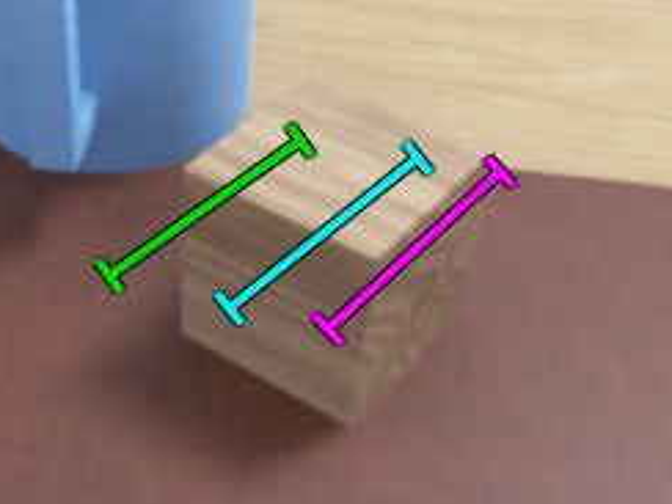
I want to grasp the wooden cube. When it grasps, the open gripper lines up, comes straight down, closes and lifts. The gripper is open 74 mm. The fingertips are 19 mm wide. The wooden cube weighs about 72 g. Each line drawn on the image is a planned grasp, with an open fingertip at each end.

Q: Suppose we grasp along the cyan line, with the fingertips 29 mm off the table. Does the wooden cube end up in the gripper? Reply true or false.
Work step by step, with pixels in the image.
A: Open fingertips: [229, 308] and [417, 158]
Way in: clear.
The fingers overlap it by 20 mm from their tips.
Width at the pads: 49 mm
Once gripped, the pads press on it head-on.
Weight: about 72 g
Center of mass: [330, 245], 1 mm horizontally from the middle of where it's gripped
The pads can hold that.
Answer: true
